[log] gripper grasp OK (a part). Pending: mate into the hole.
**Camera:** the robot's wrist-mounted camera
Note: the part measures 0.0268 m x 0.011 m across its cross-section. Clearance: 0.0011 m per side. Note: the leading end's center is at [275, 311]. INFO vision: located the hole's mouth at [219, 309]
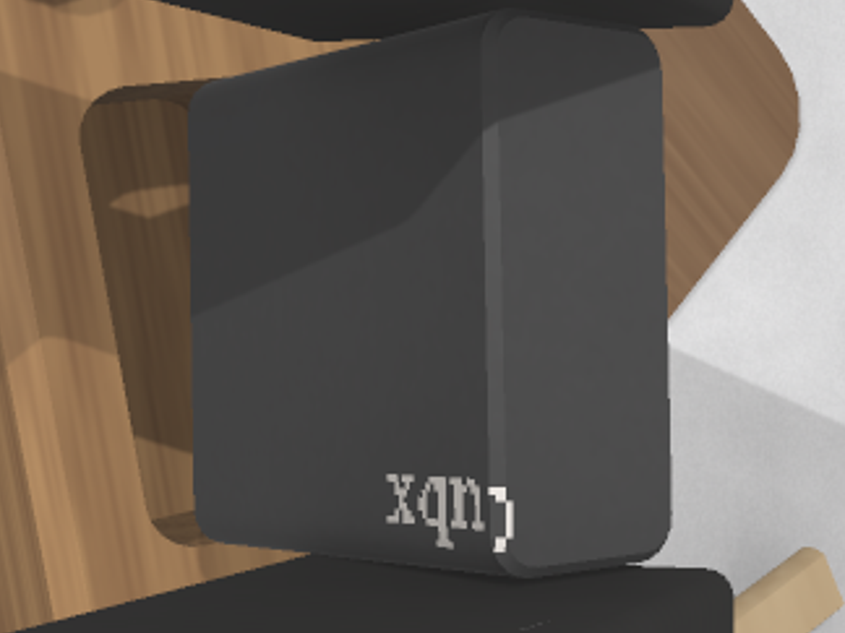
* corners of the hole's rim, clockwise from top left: [70, 91], [279, 72], [353, 506], [155, 558]
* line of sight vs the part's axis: 29°
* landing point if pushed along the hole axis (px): [217, 312]
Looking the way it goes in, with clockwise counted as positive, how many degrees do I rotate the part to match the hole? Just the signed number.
-10
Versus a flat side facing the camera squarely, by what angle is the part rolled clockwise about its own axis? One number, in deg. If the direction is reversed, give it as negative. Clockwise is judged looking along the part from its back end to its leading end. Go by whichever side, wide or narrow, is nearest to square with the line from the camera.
3
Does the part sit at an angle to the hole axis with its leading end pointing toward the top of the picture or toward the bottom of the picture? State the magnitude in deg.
1° down
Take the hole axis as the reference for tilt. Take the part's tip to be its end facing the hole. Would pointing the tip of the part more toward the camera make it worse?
Yes
